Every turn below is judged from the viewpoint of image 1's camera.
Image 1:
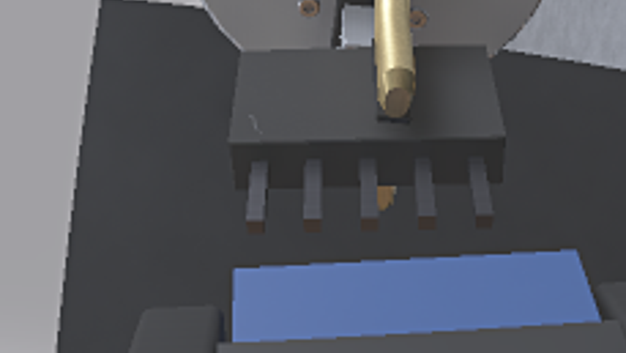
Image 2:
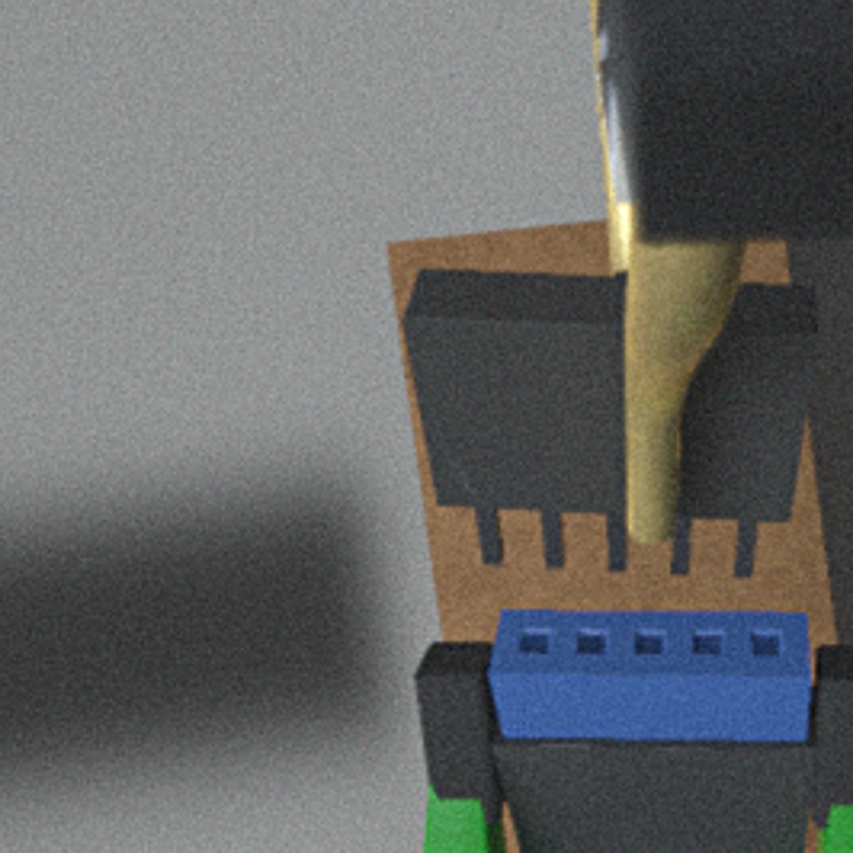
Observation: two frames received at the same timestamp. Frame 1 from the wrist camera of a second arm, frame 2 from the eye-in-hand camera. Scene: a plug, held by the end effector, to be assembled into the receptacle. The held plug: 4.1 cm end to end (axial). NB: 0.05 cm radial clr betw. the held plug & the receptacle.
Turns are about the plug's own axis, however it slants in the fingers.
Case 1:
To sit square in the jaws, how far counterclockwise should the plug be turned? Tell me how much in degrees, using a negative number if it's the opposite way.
-8.7
